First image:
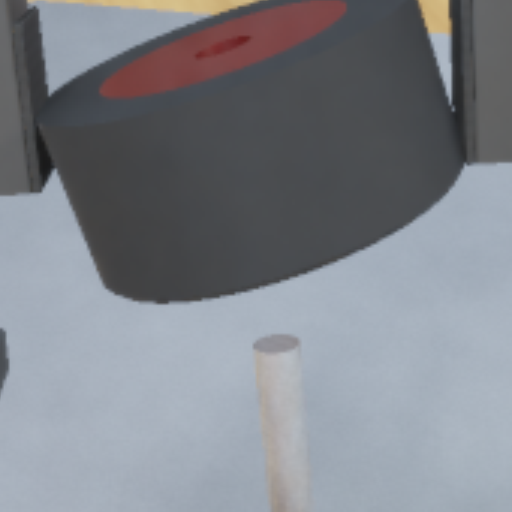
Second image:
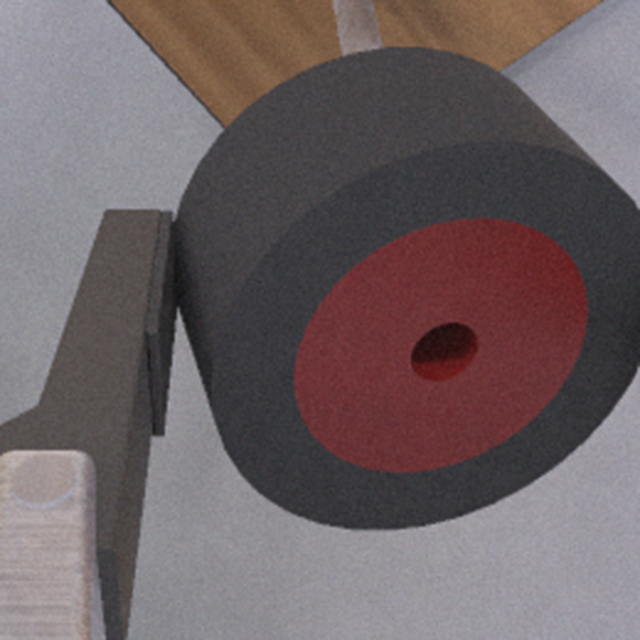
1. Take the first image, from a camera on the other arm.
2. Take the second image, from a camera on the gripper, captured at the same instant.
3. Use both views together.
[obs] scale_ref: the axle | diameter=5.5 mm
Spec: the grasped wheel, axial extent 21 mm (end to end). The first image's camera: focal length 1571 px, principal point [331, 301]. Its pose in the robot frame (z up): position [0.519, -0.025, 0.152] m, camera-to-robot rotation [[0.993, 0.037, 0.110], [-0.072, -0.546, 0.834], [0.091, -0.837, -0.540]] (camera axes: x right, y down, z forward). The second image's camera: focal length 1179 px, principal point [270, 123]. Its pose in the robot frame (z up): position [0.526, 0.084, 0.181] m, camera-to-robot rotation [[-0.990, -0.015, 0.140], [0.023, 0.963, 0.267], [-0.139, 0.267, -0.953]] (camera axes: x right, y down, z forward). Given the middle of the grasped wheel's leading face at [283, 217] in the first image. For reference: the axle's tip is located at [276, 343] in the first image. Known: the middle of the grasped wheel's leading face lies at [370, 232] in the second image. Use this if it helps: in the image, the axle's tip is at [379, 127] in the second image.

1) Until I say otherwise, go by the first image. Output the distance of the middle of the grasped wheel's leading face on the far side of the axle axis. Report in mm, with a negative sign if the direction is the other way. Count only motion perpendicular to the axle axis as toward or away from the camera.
5.7
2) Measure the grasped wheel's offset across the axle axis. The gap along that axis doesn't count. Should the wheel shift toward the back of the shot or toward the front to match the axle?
Toward the front
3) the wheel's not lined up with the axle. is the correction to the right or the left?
to the left
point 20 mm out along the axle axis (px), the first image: [260, 175]
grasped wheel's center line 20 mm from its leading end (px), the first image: [224, 51]
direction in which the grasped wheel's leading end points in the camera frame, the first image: [0.31, 0.88, 0.35]
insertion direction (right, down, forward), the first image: [0.07, 0.92, 0.37]
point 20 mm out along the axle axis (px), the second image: [398, 220]
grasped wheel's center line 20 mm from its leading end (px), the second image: [442, 348]
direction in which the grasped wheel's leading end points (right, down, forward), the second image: [-0.26, -0.45, 0.85]
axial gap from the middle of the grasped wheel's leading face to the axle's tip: 13.0 mm
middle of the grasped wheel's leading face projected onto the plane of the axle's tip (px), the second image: [360, 172]
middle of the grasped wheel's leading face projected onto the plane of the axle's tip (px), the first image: [292, 322]
